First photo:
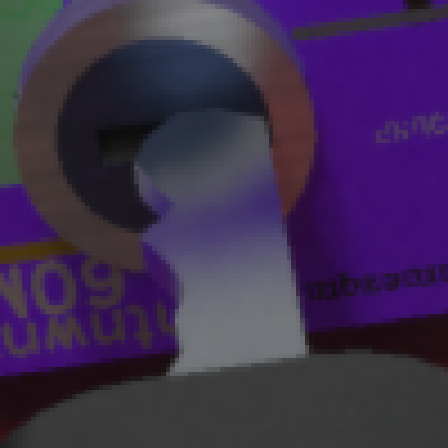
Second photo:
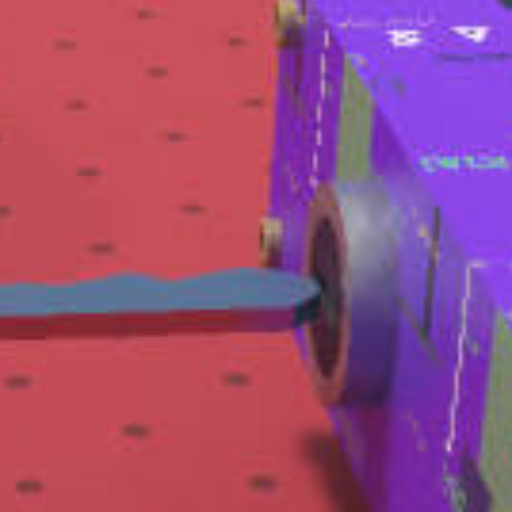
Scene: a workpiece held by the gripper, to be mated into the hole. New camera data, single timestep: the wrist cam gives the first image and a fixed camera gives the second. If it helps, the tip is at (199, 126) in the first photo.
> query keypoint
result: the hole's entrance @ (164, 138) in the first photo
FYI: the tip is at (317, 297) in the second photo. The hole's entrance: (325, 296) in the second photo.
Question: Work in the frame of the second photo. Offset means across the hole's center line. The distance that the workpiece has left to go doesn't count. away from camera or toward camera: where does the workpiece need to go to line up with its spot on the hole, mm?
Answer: away from camera, 2.8 mm
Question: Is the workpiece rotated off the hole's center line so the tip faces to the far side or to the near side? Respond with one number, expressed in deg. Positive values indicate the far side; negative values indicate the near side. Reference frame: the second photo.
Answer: 1
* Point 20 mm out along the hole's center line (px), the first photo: (173, 289)
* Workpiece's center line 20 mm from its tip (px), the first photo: (215, 274)
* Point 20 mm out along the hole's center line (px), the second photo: (107, 305)
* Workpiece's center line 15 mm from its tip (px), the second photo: (152, 302)
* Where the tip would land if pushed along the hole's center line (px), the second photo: (331, 296)
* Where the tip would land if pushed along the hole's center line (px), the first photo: (198, 117)
